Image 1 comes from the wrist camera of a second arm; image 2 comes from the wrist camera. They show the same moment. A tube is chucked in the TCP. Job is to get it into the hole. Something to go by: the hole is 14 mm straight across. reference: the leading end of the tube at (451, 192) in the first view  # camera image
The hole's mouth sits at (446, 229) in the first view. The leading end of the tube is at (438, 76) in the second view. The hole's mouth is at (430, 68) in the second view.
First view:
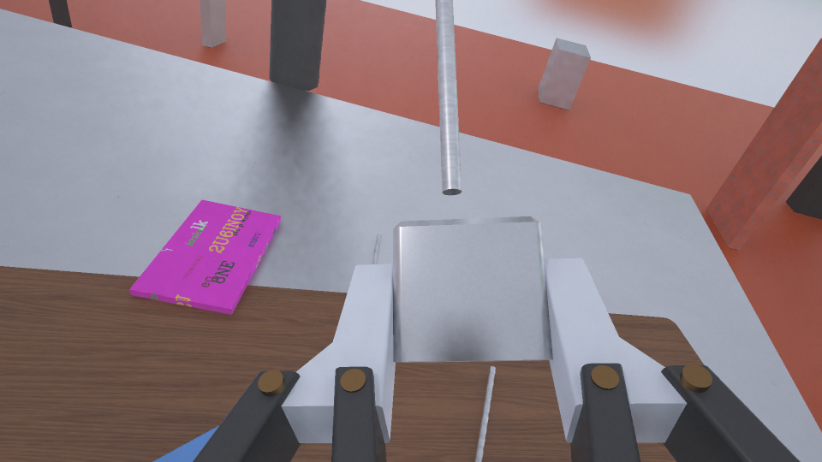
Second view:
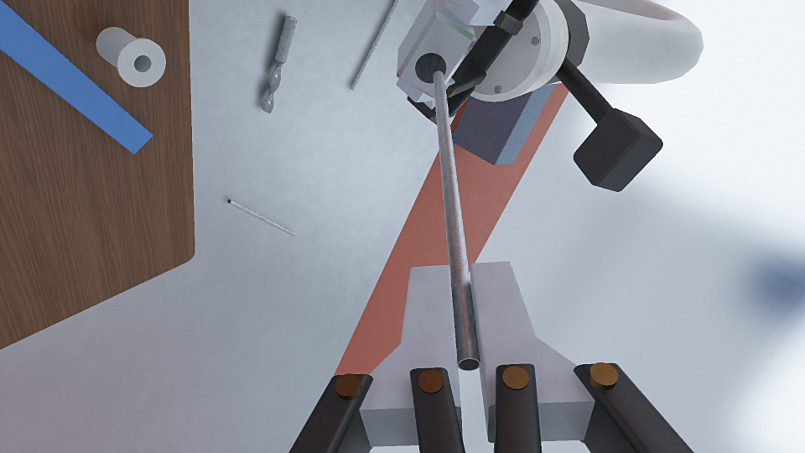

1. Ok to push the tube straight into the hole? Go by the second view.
Yes. It's lined up and straight, so slide it straight in.
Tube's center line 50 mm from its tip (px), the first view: (444, 18)
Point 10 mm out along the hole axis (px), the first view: (444, 191)
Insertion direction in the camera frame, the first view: [0.01, 0.96, -0.27]
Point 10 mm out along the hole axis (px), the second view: (431, 77)
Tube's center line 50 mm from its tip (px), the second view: (444, 136)
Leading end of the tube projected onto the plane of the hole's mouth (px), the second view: (437, 68)
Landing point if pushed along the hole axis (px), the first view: (453, 226)

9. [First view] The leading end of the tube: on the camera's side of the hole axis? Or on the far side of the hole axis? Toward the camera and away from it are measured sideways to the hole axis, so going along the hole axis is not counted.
Camera's side
